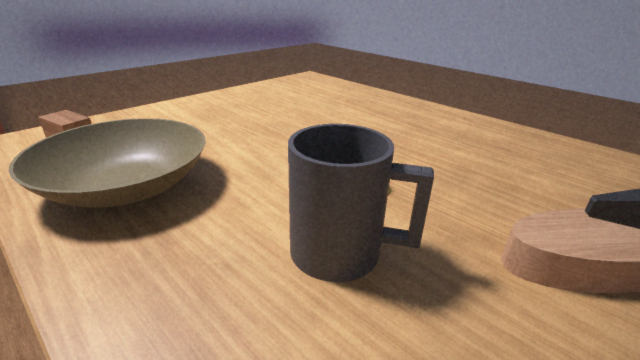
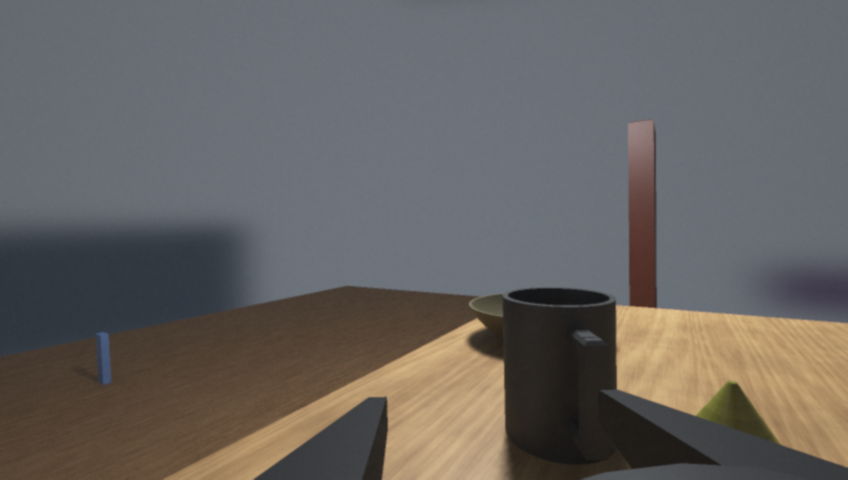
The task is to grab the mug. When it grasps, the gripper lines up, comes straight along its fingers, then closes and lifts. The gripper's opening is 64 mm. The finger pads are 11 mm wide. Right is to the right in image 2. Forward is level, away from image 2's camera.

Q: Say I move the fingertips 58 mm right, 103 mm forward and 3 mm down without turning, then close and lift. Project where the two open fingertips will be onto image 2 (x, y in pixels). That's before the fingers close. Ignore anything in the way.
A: (507, 328) and (619, 324)

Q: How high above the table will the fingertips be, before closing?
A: 82 mm

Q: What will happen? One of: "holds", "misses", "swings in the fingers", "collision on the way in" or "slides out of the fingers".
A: holds
